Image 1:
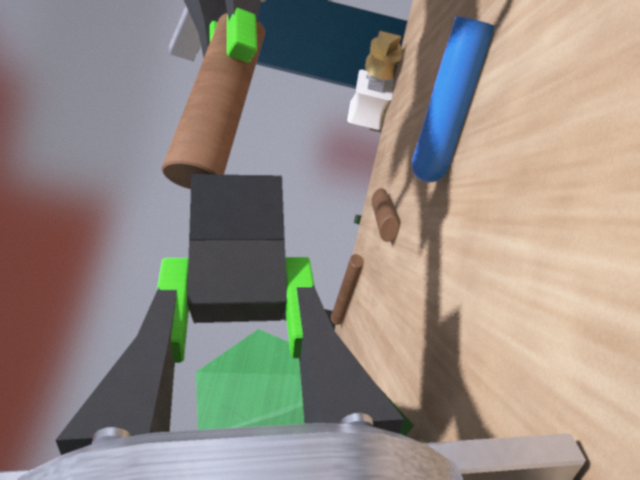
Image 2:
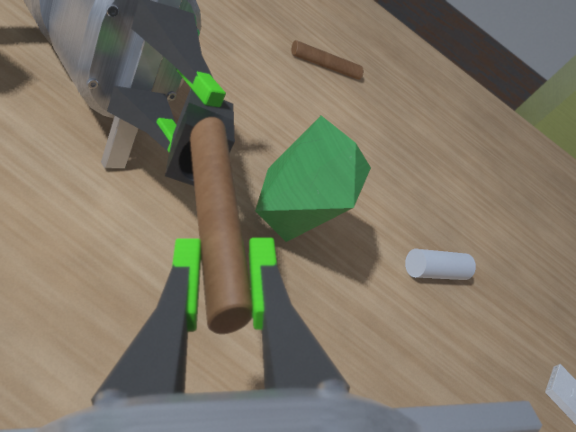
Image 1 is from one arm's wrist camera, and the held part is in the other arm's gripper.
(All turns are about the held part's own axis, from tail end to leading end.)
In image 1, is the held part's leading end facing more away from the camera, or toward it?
Toward
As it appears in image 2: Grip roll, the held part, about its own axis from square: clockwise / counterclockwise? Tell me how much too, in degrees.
Clockwise, 18.8°
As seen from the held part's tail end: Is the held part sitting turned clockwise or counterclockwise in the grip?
Clockwise
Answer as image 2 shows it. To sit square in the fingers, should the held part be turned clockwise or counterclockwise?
Counterclockwise
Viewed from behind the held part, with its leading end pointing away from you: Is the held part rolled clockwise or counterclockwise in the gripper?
Clockwise
